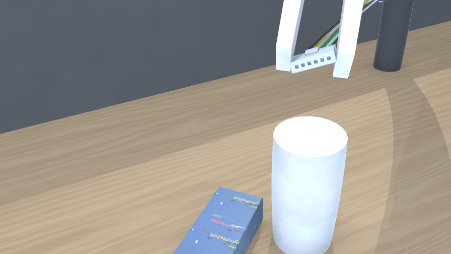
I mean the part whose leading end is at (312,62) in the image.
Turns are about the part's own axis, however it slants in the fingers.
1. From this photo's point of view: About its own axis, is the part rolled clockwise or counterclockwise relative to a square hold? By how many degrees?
22° counterclockwise

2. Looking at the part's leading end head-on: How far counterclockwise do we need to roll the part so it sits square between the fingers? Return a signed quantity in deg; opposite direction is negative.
-22

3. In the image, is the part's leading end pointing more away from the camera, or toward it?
Toward
